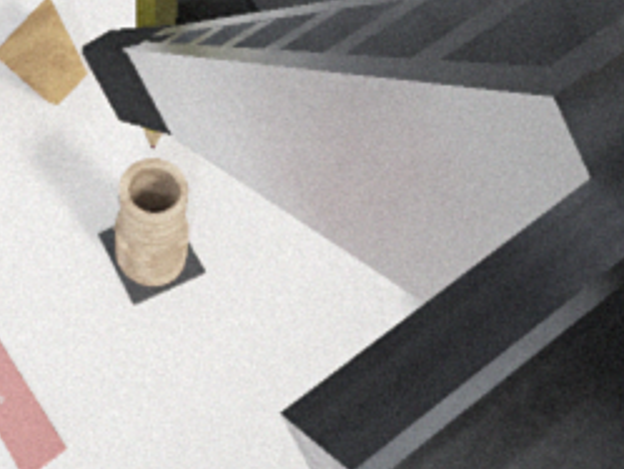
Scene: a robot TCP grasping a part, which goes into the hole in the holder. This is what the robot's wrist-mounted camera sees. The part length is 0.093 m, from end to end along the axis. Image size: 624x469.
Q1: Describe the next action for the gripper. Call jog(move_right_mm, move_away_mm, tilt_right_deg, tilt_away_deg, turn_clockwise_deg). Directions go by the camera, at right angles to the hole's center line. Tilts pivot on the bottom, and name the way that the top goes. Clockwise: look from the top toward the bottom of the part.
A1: jog(0.6, 1.5, 1, 0, 0)
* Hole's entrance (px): x=153, y=188
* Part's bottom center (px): x=153, y=148
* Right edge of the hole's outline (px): x=179, y=190
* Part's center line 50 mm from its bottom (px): x=155, y=34
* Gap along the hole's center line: 27.8 mm
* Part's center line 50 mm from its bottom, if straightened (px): x=157, y=33
